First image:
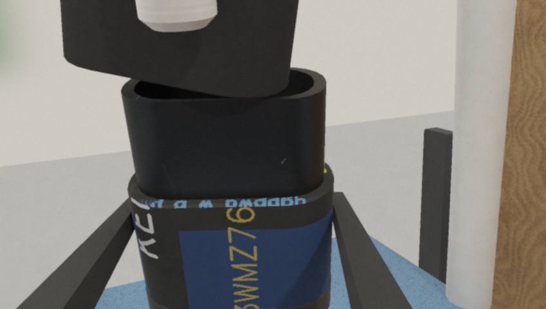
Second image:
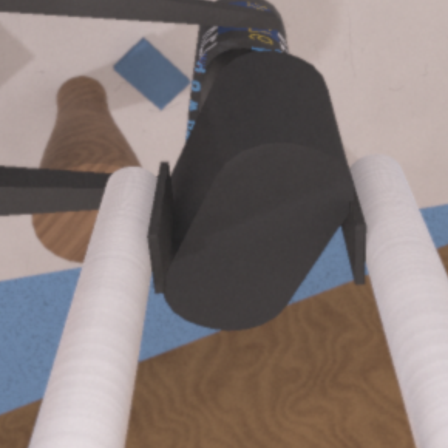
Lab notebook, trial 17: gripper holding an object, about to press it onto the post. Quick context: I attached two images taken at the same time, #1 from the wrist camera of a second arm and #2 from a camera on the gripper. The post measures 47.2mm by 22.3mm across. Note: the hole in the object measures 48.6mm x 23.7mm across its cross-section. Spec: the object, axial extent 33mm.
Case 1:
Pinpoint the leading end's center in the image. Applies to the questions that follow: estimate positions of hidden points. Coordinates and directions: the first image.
[177, 67]
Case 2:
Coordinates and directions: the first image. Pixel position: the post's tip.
[224, 82]
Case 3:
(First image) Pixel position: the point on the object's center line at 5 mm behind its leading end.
[178, 46]
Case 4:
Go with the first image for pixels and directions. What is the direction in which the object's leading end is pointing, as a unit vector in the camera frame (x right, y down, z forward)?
[-0.12, 0.90, 0.42]
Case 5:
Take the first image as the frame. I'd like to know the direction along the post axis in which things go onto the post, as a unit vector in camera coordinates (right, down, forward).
[0.02, 0.89, 0.46]
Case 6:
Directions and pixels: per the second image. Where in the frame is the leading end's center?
[245, 143]
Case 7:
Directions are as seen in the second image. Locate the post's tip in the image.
[237, 174]
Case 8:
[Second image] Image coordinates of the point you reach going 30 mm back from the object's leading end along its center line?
[252, 234]
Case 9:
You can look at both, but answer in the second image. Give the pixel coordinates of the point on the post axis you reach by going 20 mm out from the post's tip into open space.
[238, 221]
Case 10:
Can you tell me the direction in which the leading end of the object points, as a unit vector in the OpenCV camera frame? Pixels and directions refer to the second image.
[-0.02, -0.56, 0.83]
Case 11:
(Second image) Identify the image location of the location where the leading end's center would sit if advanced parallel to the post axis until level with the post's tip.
[245, 136]
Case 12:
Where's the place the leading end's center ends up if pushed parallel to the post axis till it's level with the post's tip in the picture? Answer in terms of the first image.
[179, 83]
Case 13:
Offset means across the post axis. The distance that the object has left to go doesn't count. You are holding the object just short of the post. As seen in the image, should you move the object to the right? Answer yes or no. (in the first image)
Yes
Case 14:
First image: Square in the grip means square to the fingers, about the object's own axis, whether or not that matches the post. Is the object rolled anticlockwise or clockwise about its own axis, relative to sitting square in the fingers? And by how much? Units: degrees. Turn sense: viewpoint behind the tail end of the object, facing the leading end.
clockwise, 26 degrees
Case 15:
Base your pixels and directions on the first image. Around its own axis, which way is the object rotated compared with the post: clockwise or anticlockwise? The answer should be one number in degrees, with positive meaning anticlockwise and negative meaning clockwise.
-14
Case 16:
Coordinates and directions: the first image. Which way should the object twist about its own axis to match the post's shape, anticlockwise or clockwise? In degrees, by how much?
anticlockwise, 14 degrees
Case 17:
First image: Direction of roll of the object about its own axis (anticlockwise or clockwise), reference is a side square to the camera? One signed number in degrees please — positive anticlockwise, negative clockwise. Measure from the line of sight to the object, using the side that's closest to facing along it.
-24
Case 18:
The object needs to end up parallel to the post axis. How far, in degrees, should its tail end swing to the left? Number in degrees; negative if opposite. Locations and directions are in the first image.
8
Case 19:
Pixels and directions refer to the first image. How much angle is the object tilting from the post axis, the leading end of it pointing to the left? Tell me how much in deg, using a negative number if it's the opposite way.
8
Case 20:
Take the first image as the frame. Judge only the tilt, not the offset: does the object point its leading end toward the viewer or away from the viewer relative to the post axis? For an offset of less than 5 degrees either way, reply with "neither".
neither
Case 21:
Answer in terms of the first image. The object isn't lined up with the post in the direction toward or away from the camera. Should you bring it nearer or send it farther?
Nearer
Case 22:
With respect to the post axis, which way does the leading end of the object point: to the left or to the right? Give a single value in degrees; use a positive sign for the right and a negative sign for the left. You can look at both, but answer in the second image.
-1
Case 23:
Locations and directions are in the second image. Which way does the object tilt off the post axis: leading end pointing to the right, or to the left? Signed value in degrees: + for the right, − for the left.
-1
